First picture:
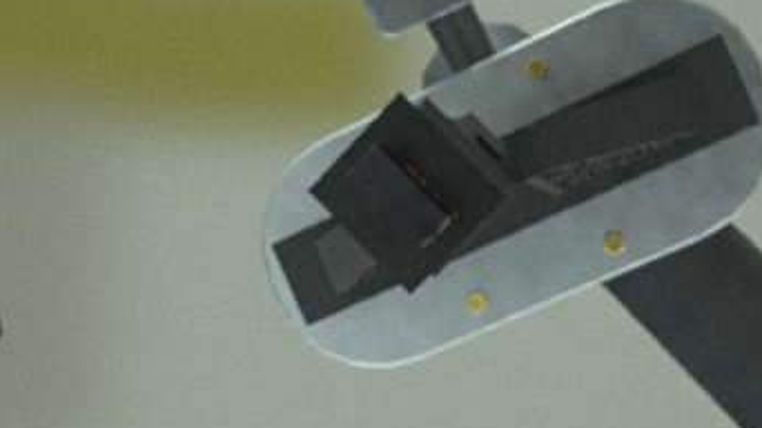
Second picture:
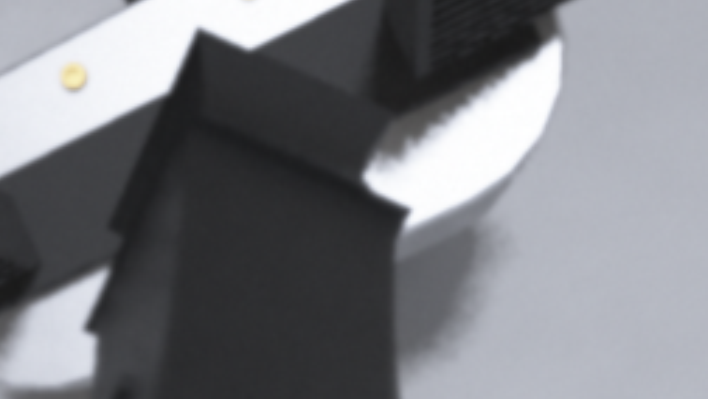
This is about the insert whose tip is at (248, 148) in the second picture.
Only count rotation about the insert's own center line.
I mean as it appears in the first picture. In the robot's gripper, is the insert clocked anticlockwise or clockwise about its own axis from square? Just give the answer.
Anticlockwise
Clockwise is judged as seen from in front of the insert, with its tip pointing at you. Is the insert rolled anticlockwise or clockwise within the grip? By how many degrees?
Anticlockwise, 20.8°
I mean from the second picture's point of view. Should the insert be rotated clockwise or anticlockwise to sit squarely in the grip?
Anticlockwise
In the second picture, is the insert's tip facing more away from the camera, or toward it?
Away
